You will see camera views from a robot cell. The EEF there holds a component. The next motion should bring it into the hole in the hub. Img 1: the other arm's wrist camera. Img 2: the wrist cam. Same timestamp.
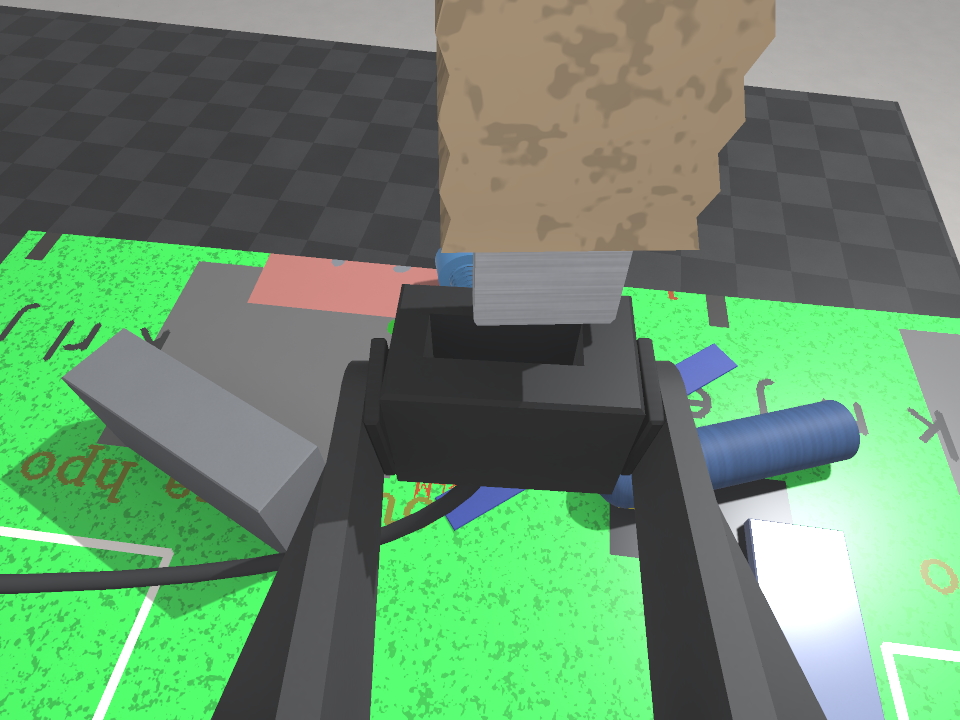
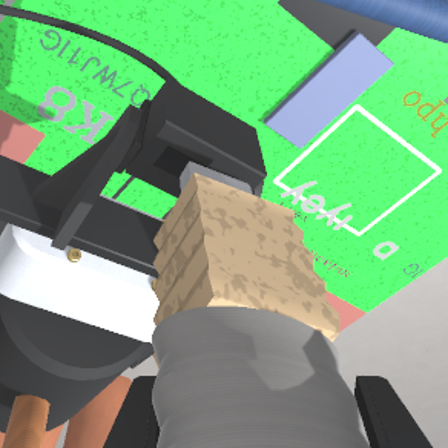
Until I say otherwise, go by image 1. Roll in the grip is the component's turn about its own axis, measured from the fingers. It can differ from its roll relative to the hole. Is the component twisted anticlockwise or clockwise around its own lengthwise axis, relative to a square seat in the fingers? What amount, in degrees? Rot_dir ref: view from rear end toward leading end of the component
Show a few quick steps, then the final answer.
Across its leading end, its midline runs from x=476, y=313 to x=606, y=310
Square in the fingers, that would run from x=486, y=335 to x=593, y=290
So it's rolled about 29° clockwise
Final answer: 29° clockwise
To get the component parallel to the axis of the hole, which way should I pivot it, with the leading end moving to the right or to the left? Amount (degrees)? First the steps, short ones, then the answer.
Leading end at x=542, y=312
30 mm back along its center line: x=567, y=126
If it were straight, that would be at x=565, y=140
The difference has a component of 1.5 px to the right
At about 8.54 px/mm, that's 1.5 / 8.54 = 0.2 mm
Its rear end leans asin(0.2 / 30) = 0° that way
Final answer: 0°
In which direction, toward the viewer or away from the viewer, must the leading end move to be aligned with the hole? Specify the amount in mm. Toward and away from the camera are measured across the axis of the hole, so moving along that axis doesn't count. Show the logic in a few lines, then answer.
Image 1: leading end at x=542, y=312, hole at x=504, y=339
Image 2: leading end at x=214, y=179, hole at x=193, y=172
Let g be the gap along the axis, d the offset away from image 1's camera, and s the offset to the right in image 1
s ≈ 5.4 mm
In image 1 it looks 4.5 mm out along the axis: 0.63 g + 0.78 d - 0.03 s = 4.5
In image 2 it looks 2.3 mm out along the axis: 0.64 g - 0.6 d + 0.48 s = 2.3
Solving: g = 2.9 mm, d = 3.6 mm
Final answer: 3.6 mm toward
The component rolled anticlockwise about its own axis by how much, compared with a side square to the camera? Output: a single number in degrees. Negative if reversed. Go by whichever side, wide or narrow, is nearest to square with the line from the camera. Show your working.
Across its leading end, its midline runs from x=476, y=313 to x=606, y=310
Square to the camera, that would run from x=477, y=303 to x=608, y=320
So it's rolled about 12° anticlockwise
Final answer: 12
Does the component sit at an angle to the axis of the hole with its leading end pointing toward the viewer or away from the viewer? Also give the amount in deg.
6° toward
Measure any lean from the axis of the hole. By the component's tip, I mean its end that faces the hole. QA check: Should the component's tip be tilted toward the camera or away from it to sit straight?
The tip should be tilted 6° away from the camera.
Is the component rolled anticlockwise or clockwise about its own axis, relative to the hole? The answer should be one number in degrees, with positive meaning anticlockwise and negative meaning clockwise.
7
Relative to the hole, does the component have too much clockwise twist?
No.
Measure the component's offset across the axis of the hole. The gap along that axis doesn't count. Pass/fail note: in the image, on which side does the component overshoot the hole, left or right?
Right
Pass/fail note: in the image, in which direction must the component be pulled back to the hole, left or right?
Left
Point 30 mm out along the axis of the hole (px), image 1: x=514, y=177
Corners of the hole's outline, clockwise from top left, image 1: x=429, y=313, x=582, y=321, x=584, y=366, x=423, y=357
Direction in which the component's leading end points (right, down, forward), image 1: [-0.03, 0.68, 0.73]
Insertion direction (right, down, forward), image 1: [-0.01, 0.60, 0.80]
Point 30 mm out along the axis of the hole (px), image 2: x=195, y=249
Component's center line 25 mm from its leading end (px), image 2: x=227, y=237
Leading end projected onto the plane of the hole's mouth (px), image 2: x=214, y=173
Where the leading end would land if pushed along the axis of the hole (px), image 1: x=540, y=324
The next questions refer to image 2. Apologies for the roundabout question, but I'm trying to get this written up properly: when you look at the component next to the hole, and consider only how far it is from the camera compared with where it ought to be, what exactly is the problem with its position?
It's too far from the camera
